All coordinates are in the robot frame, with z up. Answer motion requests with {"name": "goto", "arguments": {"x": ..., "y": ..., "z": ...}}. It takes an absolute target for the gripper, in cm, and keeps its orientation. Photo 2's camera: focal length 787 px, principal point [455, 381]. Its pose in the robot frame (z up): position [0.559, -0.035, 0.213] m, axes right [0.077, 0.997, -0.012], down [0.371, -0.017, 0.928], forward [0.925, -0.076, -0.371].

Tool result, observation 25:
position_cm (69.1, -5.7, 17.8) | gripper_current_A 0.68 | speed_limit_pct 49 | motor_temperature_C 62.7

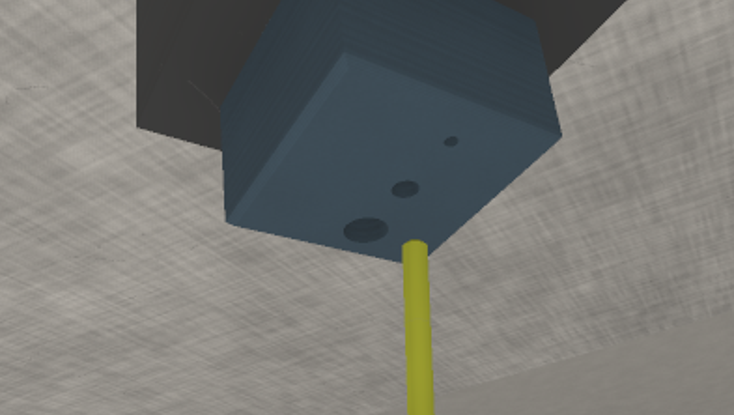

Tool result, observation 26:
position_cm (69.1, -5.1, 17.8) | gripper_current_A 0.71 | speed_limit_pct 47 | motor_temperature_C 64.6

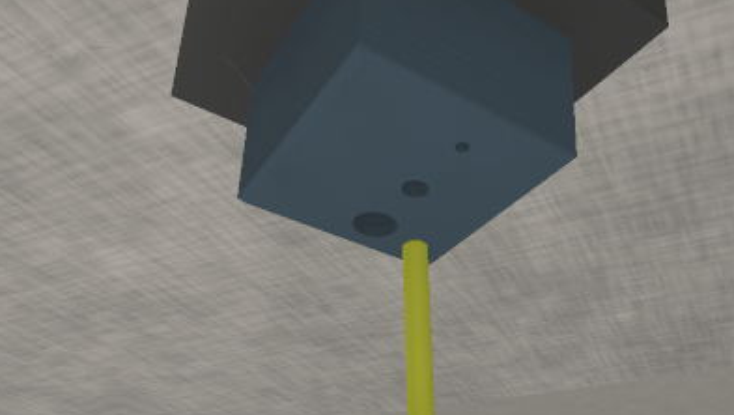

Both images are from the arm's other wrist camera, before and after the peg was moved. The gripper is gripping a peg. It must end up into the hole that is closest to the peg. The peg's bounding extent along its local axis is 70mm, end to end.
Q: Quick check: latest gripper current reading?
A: 0.71 A

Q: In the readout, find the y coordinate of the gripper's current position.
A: -5.1 cm
